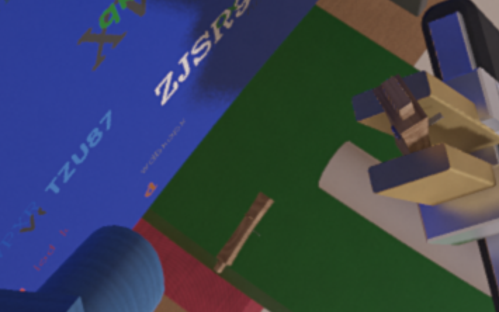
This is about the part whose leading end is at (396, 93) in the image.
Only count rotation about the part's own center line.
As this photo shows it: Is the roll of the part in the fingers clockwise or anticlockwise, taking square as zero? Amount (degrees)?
anticlockwise, 19°
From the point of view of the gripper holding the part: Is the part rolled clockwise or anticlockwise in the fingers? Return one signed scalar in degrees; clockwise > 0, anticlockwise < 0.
19
